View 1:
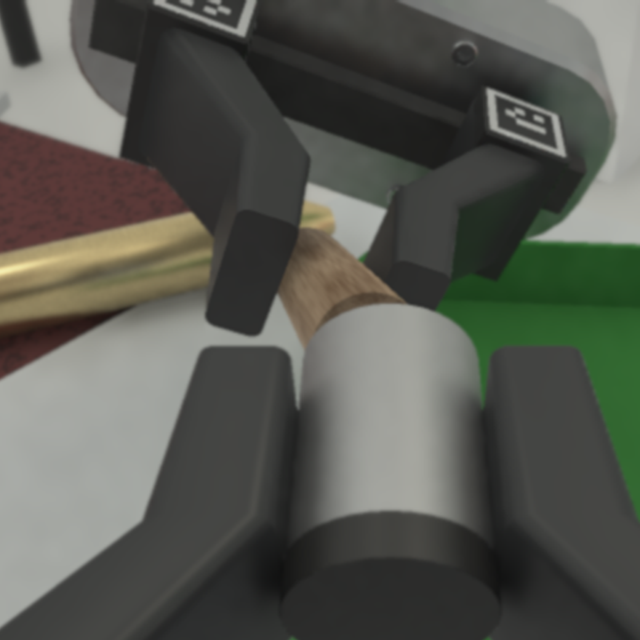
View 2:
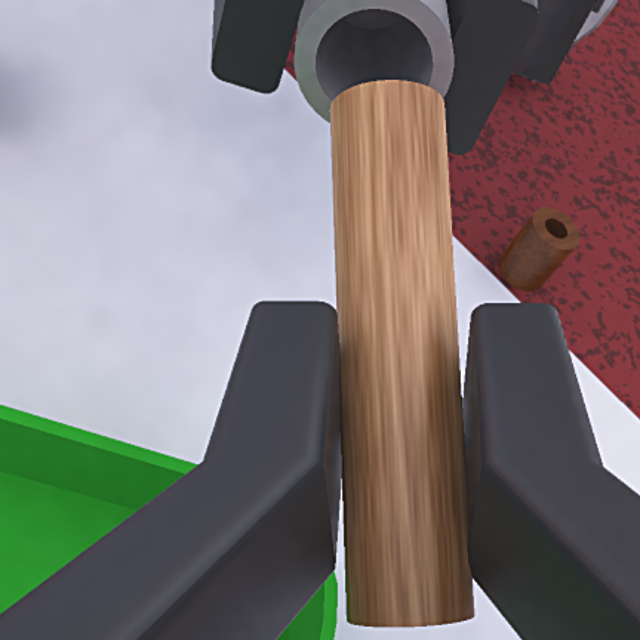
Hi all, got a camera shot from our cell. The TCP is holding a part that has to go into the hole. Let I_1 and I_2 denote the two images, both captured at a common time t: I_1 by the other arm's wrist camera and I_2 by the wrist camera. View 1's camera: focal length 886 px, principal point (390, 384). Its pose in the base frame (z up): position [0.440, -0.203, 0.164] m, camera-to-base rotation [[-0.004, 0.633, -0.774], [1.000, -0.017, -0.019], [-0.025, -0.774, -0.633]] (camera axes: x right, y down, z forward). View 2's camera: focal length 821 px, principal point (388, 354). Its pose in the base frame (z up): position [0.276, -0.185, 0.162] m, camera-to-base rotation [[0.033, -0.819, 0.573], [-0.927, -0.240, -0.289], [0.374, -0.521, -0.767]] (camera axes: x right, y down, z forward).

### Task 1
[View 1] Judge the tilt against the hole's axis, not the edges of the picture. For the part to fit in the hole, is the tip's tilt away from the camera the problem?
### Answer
No
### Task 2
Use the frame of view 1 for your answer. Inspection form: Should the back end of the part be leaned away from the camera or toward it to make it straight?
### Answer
The back end should be leaned 30.1° toward the camera.
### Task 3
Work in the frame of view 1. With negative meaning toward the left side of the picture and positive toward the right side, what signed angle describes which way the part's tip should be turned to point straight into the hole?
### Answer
-11.7°
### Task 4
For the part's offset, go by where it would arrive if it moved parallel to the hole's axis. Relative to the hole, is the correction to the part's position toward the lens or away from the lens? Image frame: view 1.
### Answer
Toward the lens
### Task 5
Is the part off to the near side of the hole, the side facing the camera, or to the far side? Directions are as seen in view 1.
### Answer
far
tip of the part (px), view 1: (369, 350)
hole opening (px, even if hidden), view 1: (390, 369)
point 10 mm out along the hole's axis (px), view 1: (390, 308)
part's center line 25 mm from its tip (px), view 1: (336, 305)
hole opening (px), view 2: (374, 66)
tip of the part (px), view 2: (387, 109)
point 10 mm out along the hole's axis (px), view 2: (374, 110)
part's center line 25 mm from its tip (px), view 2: (396, 309)
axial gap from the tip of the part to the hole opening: 5.0 mm
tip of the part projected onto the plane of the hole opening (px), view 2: (386, 87)
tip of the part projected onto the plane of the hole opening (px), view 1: (369, 382)
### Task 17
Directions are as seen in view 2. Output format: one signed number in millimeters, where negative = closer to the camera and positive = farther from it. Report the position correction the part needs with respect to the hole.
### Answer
-2.8
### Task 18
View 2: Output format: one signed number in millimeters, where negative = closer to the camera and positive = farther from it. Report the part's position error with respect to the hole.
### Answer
2.8
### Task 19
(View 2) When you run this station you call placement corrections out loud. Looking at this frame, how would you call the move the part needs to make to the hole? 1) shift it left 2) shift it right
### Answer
1
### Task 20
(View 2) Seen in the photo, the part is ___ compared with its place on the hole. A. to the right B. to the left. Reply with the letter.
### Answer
A
